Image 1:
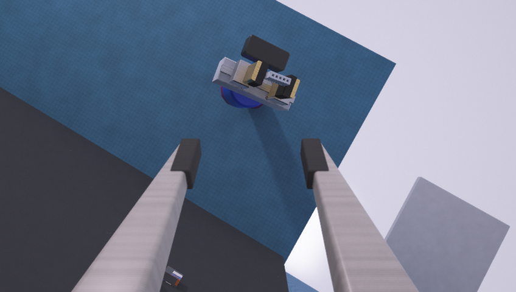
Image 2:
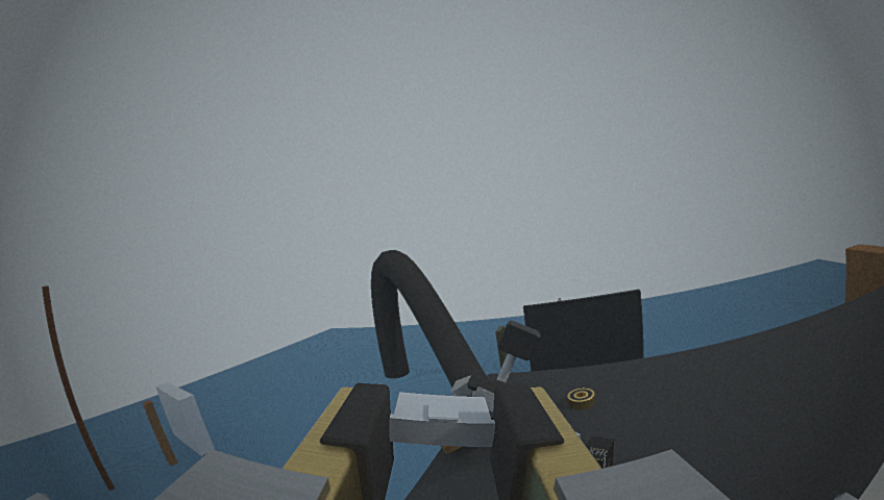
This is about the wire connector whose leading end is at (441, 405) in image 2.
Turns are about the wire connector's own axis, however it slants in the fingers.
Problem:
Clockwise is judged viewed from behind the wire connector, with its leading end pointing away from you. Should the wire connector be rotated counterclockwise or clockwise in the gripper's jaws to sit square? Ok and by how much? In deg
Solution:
4° counterclockwise
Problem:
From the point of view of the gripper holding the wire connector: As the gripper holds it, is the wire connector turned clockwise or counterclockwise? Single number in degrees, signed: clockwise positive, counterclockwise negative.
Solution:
4
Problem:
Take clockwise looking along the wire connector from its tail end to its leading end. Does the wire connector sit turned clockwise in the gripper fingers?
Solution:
Yes
